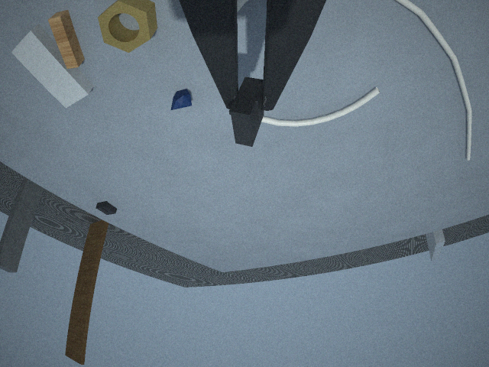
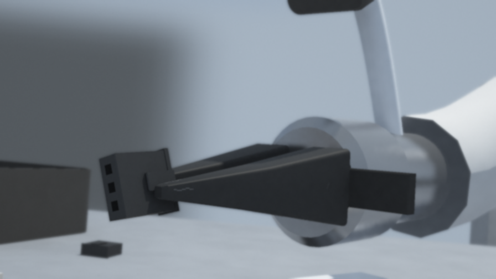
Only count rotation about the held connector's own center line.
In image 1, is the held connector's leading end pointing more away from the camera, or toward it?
away
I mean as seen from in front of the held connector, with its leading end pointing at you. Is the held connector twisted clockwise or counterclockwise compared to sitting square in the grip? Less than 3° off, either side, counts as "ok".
counterclockwise
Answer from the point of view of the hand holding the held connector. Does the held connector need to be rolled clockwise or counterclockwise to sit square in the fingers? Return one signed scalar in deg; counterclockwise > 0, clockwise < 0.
16
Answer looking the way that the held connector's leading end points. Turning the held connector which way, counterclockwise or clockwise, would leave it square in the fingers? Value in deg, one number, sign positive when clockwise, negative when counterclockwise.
-16
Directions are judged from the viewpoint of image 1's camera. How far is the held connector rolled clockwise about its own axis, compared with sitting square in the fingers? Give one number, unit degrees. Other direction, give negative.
16
